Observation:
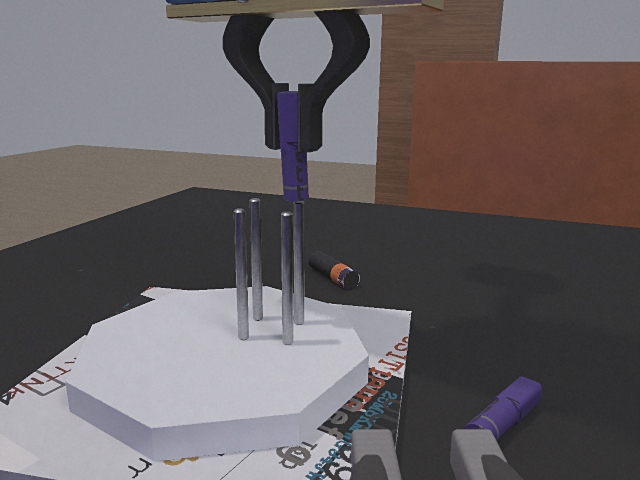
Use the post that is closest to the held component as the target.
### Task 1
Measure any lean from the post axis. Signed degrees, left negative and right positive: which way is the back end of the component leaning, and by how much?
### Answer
-3°
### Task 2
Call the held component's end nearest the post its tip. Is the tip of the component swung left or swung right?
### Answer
It's swung right.
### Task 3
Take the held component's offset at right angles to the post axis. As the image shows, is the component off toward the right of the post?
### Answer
No
